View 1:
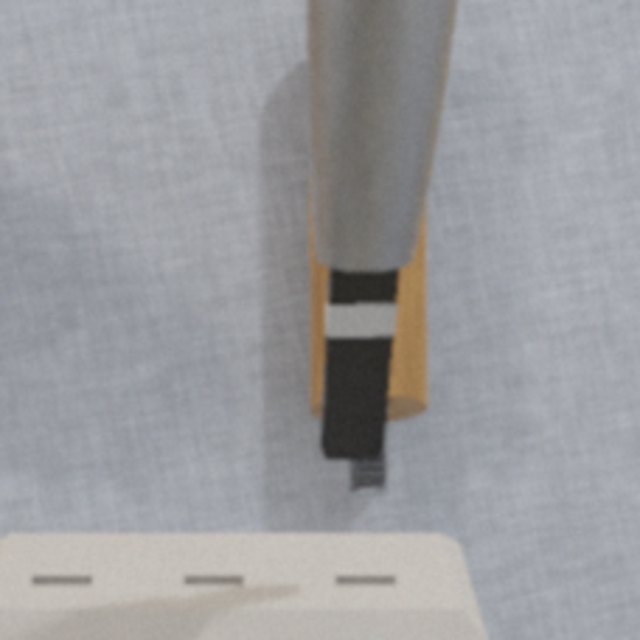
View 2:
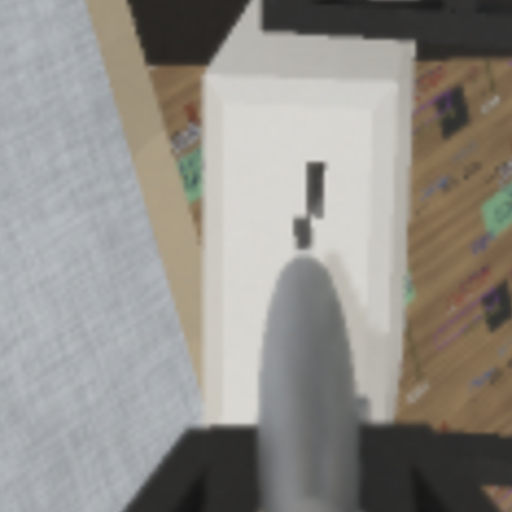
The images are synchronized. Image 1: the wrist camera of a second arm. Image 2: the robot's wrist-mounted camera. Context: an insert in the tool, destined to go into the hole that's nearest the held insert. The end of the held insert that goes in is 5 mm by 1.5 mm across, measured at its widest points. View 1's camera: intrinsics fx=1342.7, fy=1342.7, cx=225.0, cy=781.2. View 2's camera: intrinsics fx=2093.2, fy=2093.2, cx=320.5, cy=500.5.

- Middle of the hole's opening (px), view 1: [366, 579]
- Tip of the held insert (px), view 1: [351, 455]
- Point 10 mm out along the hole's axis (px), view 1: [374, 469]
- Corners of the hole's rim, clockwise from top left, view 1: [334, 574], [395, 574], [397, 584], [335, 584]
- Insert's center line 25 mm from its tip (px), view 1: [374, 121]
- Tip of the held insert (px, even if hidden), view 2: [303, 243]
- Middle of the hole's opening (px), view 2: [315, 189]
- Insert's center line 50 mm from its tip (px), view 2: [308, 459]
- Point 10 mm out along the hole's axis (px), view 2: [306, 218]
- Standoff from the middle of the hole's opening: 11.1 mm
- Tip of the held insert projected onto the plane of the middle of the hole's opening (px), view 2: [313, 209]
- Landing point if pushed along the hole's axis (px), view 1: [343, 579]

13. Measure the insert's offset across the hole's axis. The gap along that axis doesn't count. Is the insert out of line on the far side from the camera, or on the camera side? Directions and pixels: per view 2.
On the far side from the camera, 1.9 mm.

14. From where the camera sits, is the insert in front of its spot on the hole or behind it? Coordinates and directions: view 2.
behind

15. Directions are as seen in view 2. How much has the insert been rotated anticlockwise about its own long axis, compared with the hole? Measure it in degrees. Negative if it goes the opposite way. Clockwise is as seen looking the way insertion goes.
2

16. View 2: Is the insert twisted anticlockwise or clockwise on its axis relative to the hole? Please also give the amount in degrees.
Anticlockwise, 2°

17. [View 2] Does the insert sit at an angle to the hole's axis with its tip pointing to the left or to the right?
Left

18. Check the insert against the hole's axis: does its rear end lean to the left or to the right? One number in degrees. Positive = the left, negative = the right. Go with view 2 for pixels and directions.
-5
